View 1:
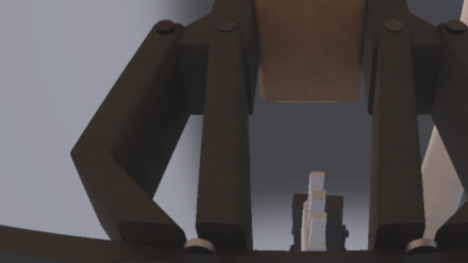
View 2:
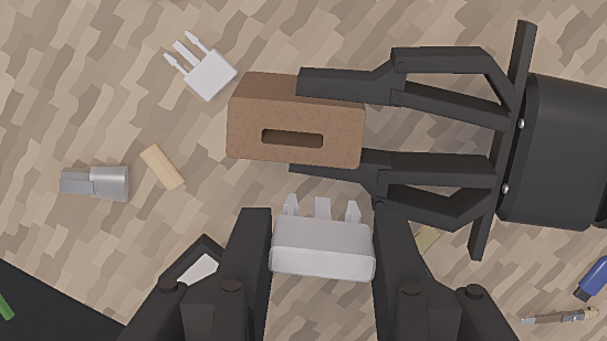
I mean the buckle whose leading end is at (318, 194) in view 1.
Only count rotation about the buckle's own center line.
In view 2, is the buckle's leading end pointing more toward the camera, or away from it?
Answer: away
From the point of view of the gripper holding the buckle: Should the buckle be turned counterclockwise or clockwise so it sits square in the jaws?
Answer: counterclockwise
